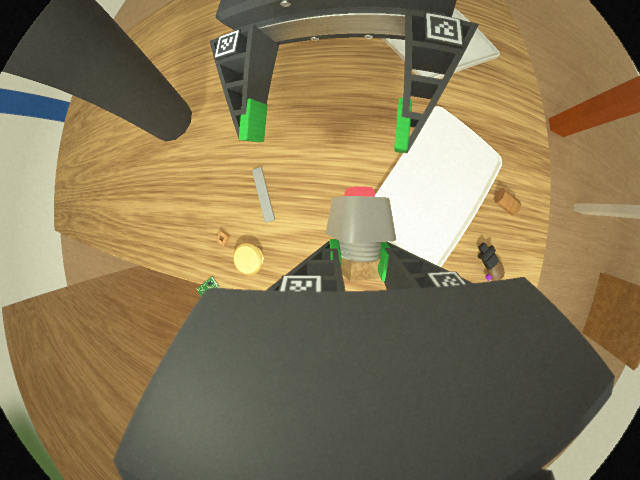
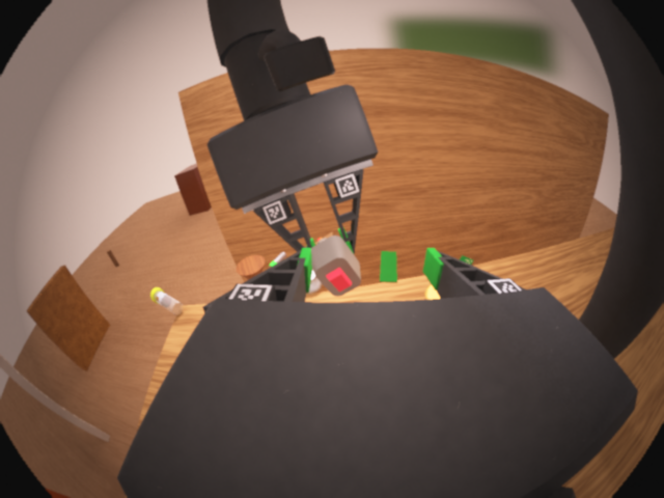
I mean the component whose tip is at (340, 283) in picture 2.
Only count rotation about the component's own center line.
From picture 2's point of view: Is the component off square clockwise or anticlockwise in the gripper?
anticlockwise
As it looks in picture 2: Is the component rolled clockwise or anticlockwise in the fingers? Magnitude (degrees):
anticlockwise, 14°
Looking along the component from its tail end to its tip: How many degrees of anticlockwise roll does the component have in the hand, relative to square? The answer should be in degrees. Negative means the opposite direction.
-14
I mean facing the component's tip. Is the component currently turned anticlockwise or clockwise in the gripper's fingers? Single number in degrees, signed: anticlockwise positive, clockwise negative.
14
